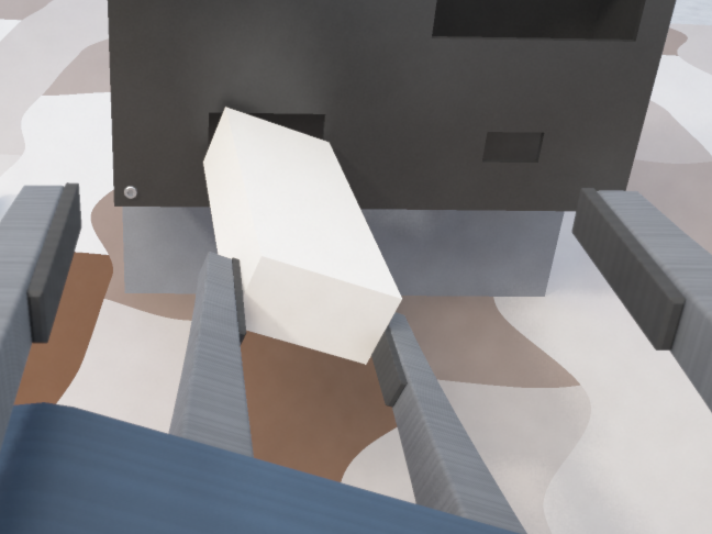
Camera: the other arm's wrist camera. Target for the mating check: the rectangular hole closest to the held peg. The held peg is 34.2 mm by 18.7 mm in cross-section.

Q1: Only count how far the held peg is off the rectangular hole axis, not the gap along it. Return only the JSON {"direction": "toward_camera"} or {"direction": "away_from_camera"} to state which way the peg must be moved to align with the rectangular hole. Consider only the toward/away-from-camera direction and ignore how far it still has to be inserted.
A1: {"direction": "toward_camera"}
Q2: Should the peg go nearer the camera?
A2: Yes
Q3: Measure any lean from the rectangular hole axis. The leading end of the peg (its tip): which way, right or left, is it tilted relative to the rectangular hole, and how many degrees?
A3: Left, 3°
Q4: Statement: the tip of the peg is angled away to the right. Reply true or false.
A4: false
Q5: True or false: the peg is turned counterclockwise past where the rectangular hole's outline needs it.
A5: False
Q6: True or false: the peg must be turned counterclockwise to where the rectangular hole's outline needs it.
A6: True
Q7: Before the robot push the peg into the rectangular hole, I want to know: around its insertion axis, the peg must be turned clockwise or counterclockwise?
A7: Counterclockwise
